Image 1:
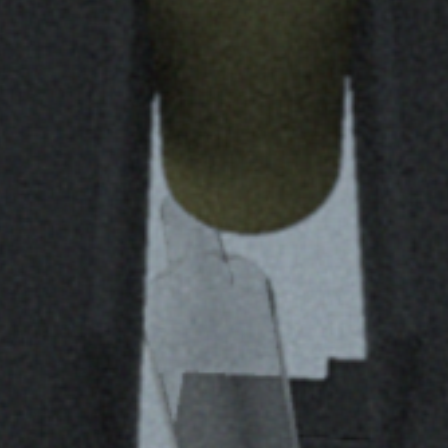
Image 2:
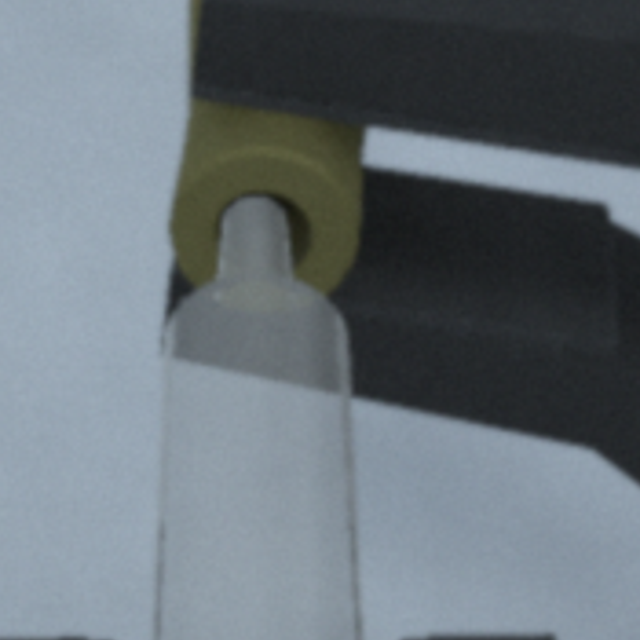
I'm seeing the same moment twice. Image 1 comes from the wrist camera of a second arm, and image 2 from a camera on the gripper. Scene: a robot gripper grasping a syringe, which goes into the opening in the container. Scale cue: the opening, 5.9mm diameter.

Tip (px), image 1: (186, 207)
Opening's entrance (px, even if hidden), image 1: (251, 159)
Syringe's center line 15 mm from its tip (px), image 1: (213, 340)
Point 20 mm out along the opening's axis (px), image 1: (251, 323)
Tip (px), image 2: (254, 222)
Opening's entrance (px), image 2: (262, 235)
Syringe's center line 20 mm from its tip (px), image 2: (256, 459)
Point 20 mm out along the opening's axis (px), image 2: (238, 424)
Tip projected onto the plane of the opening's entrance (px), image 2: (261, 170)
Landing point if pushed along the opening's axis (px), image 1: (183, 151)

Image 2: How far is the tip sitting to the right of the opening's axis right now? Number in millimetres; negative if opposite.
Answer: -0.6

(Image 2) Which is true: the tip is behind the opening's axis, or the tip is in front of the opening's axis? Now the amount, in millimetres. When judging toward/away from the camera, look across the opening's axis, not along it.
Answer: 4.3 mm in front

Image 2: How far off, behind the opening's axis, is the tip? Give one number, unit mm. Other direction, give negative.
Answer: -4.3

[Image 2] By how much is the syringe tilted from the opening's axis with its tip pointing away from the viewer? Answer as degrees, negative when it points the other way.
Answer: -6

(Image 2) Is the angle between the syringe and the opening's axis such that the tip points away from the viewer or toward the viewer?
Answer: Toward

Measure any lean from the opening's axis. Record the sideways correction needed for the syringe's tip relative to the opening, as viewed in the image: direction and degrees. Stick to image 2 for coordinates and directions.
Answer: Right, 5°

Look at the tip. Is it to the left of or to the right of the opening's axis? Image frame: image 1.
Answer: Left
